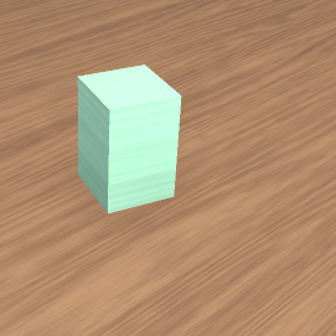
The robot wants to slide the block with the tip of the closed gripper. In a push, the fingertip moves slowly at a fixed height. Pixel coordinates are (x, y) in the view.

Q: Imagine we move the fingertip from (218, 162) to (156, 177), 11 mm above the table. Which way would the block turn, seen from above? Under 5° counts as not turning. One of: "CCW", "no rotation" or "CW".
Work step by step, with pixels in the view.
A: In the view, it goes mostly left.
The center of mass is at (126, 137). Projected to the push's height, it's at (125, 169).
The push's line passes below the center of mass.
Pushing left, below the center of mass, turns it clockwise.
Answer: CW
